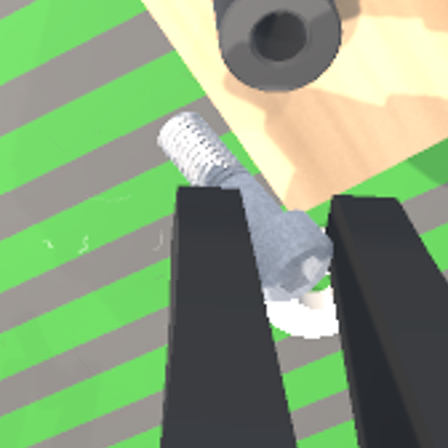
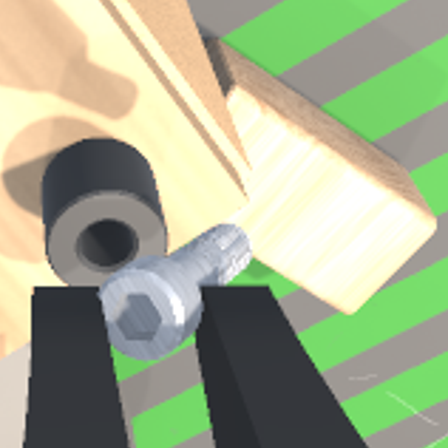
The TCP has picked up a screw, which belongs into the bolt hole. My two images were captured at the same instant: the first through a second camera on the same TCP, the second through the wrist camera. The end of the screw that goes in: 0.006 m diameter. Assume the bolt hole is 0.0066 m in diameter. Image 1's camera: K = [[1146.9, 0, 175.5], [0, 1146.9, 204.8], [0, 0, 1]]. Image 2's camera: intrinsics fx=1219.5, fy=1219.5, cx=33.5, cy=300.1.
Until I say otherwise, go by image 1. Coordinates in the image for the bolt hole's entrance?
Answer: [280, 39]
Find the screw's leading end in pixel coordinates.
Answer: [179, 130]
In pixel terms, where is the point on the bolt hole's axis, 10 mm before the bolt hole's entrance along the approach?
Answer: [290, 76]
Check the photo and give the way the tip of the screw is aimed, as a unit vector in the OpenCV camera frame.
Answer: [-0.52, -0.65, 0.55]
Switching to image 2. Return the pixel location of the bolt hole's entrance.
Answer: [107, 246]
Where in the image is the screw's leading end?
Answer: [228, 247]
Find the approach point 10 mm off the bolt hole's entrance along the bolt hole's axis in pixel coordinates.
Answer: [114, 290]
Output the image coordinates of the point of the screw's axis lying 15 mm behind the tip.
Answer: [175, 287]
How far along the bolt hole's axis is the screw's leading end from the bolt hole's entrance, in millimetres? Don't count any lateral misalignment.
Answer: 11.9 mm
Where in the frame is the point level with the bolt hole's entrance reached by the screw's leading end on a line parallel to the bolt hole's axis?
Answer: [211, 195]
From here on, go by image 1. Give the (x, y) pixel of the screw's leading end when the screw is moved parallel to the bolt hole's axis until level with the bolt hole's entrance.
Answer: [175, 82]
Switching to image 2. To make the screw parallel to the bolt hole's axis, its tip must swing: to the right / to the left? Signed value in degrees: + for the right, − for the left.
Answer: -27
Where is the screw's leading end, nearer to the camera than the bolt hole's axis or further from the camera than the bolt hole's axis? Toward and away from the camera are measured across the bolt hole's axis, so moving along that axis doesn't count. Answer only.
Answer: nearer
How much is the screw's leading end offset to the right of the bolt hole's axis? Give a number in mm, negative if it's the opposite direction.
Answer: 13.6
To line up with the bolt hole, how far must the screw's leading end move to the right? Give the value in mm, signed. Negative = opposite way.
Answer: -13.6
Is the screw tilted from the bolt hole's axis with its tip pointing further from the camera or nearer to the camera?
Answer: further
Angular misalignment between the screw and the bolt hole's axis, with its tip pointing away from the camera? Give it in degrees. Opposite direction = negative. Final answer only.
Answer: 21
